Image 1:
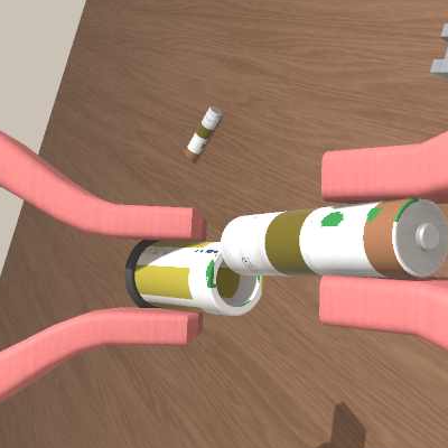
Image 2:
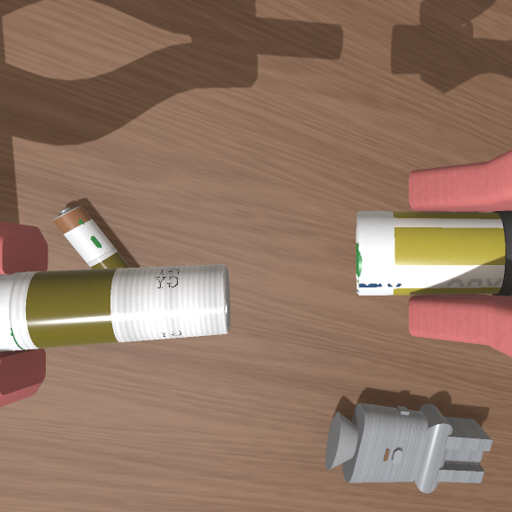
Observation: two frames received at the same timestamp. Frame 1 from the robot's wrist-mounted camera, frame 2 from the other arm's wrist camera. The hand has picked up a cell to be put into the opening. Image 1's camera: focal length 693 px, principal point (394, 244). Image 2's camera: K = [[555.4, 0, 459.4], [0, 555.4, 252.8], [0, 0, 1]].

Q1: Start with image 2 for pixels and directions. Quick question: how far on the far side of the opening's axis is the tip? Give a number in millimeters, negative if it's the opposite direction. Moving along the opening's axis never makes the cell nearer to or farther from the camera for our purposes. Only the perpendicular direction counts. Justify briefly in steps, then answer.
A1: Image 2: tip at (228, 298), opening at (356, 253)
Image 1: tip at (246, 245), opening at (238, 279)
Let g be the gap along the axis, d the offset away from image 2's camera, and s the offset downward in image 2
s ≈ 7.4 mm
In image 2 it looks 19.0 mm out along the axis: 1.0 g - 0.01 d = 19.0
In image 1 it looks 0.8 mm out along the axis: 0.65 g + 0.76 d - 0.07 s = 0.8
Solving: g = 18.9 mm, d = -14.4 mm
=> -14.4

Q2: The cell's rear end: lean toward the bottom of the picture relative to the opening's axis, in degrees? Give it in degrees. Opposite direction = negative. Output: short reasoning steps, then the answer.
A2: Tip at (228, 298)
20 mm back along its center line: (72, 307)
If it were straight, that would be at (82, 300)
The difference has a component of 5.9 px toward the bottom of the picture
At about 7.08 px/mm, that's 5.9 / 7.08 = 0.8 mm
Its rear end leans asin(0.8 / 20) = 2° that way, so its tip points toward the top of the picture
=> 2

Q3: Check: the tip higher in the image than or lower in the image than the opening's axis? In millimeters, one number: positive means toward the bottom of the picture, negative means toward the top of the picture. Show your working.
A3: Tip at (228, 298), opening at (356, 253)
Gap along the axis ≈ 18.8 mm
Pushed straight in, it lands at (355, 297)
Its miss has a component of 43.6 px toward the bottom of the picture
Scale that way ≈ 5.91 px/mm
Offset = 43.6 / 5.91 = 7.4 mm
=> 7.4

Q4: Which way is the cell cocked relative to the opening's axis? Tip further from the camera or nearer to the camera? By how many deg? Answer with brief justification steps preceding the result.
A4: Tip at (228, 298)
20 mm back along its center line: (72, 307)
If it were straight, that would be at (82, 300)
The difference has a component of 12.5 px nearer to the camera
At about 3.62 px/mm, that's 12.5 / 3.62 = 3.5 mm
Its rear end leans asin(3.5 / 20) = 10° that way, so its tip points further from the camera
=> further, 10°
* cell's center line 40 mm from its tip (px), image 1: (402, 238)
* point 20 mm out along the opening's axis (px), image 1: (307, 284)
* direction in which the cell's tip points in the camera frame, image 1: [-0.68, 0.03, 0.73]
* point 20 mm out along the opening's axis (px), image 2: (241, 253)
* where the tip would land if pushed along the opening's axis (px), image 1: (181, 243)

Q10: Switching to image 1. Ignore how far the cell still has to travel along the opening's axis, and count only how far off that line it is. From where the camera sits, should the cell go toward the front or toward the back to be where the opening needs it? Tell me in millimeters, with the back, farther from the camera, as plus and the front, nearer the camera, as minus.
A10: +14.7 mm

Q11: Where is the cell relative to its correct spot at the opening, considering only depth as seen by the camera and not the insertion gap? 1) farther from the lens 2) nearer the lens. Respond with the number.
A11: 2
